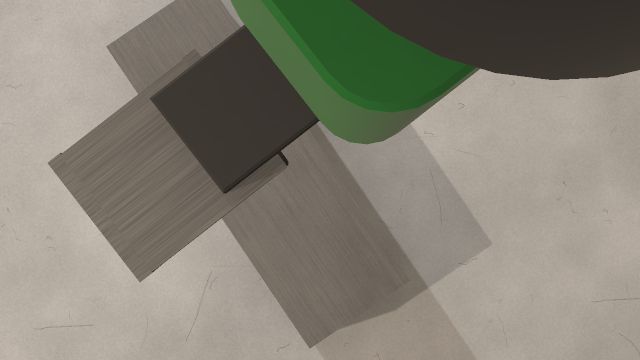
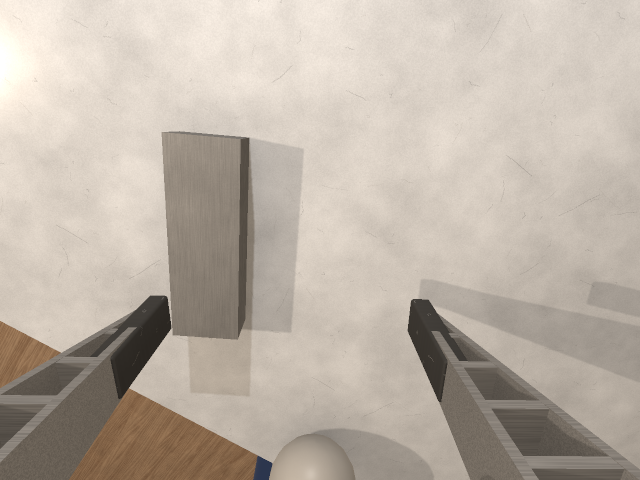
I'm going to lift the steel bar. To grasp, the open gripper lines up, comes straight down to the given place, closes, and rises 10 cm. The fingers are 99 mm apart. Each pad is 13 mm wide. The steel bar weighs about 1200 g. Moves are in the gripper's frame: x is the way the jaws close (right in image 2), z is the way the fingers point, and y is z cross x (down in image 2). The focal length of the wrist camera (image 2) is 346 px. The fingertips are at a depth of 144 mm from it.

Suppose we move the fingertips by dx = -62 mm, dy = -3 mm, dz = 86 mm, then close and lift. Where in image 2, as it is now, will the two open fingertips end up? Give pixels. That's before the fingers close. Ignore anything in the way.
(126, 238) and (280, 240)

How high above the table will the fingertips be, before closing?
13 mm

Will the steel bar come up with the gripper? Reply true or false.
true

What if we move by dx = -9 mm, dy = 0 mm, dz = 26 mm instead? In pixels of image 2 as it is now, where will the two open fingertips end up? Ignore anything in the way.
(172, 284) and (376, 287)
